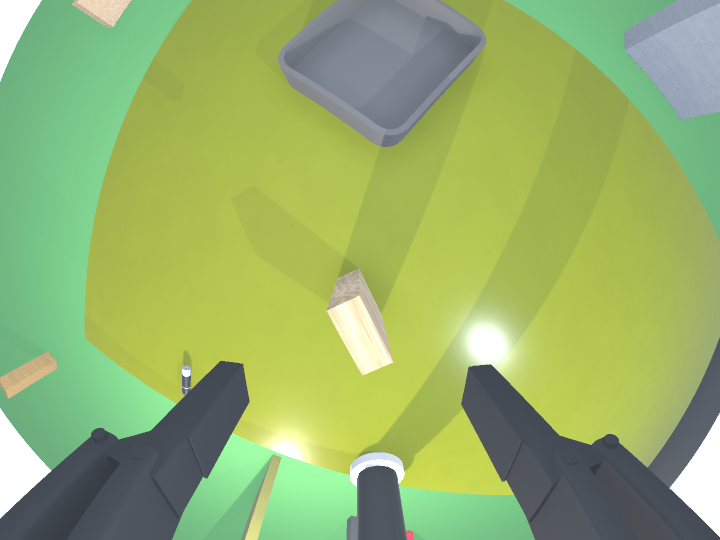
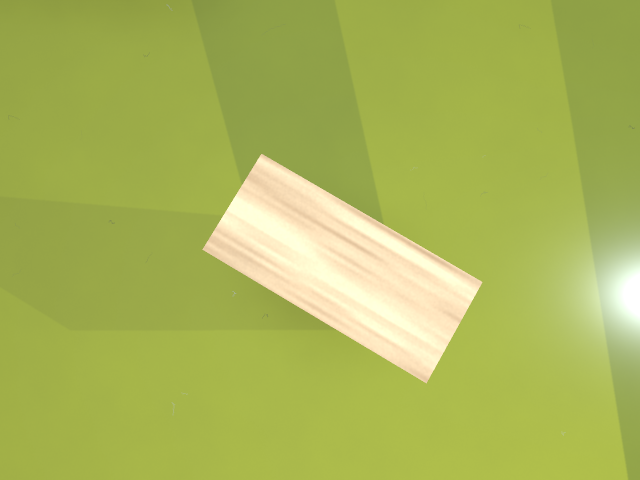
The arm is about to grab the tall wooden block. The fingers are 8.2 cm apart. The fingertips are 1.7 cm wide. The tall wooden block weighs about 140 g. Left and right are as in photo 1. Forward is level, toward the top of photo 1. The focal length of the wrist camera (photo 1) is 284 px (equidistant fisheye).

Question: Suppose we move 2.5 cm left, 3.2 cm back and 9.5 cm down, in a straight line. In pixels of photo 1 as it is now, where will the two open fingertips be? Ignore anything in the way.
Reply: (266, 349) and (379, 353)

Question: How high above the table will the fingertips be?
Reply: 15.3 cm

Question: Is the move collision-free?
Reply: Yes

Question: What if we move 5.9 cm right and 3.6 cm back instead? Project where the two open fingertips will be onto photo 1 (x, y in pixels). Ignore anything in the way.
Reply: (398, 455) and (556, 428)

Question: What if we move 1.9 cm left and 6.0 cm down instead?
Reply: (252, 326) and (395, 330)

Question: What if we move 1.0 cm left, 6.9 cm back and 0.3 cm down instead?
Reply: (258, 485) and (418, 491)

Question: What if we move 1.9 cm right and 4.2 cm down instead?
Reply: (312, 341) and (471, 340)

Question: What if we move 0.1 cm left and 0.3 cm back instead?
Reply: (246, 388) and (461, 391)

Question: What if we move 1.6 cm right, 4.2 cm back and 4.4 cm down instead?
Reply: (311, 406) and (454, 403)

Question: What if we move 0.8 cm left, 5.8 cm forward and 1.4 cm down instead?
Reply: (227, 224) and (444, 226)

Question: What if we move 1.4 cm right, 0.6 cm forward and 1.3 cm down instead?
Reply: (287, 356) and (486, 354)
